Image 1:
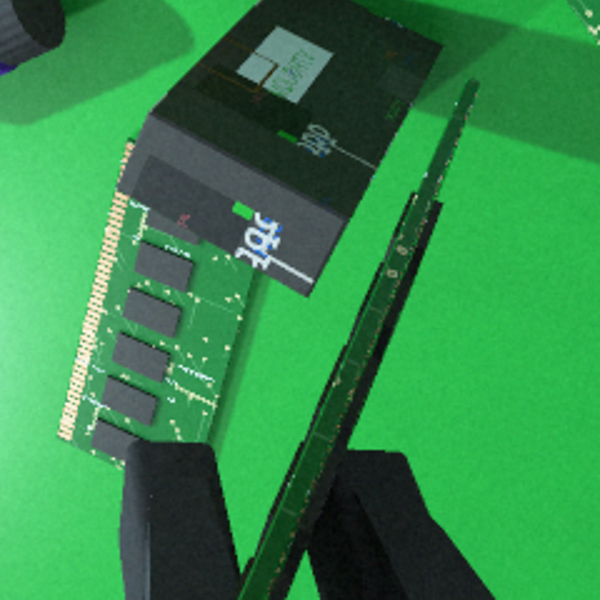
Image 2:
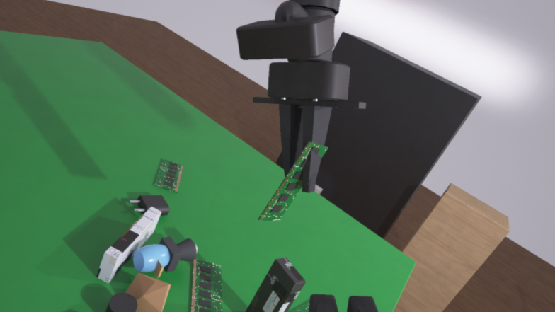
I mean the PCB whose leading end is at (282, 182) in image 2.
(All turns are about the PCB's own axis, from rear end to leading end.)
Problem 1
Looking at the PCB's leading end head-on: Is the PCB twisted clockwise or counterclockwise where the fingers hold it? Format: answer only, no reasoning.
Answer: Clockwise
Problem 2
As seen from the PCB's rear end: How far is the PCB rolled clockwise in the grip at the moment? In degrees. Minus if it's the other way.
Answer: -28
